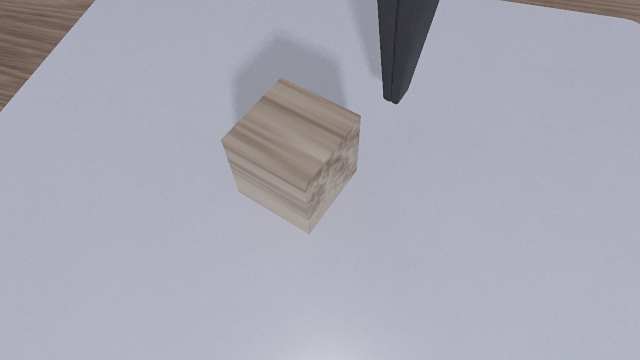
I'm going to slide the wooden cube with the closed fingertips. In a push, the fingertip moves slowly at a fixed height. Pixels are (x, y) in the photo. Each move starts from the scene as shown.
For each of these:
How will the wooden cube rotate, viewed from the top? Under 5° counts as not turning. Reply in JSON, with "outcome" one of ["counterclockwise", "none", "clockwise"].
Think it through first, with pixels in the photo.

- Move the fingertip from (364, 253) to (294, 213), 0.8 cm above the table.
Center of mass: (295, 156)
Looking along the push, its line passes 1.7 cm left of the center of mass.
Pushing on the left turns it clockwise.
Answer: {"outcome": "clockwise"}

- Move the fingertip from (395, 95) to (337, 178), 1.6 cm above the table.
Center of mass: (295, 156)
Looking along the push, its line passes 1.9 cm left of the center of mass.
Pushing on the left turns it clockwise.
Answer: {"outcome": "clockwise"}

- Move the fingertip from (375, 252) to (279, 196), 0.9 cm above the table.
Center of mass: (295, 156)
Looking along the push, its line passes 1.5 cm left of the center of mass.
Pushing on the left turns it clockwise.
Answer: {"outcome": "clockwise"}

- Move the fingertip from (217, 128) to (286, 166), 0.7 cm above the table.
Center of mass: (295, 156)
The line of the push goes through the center of mass.
That leaves almost no lever to turn it.
Answer: {"outcome": "none"}

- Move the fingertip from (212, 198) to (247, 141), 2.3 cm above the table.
Center of mass: (295, 156)
Looking along the push, its line passes 2.0 cm left of the center of mass.
Pushing on the left turns it clockwise.
Answer: {"outcome": "clockwise"}
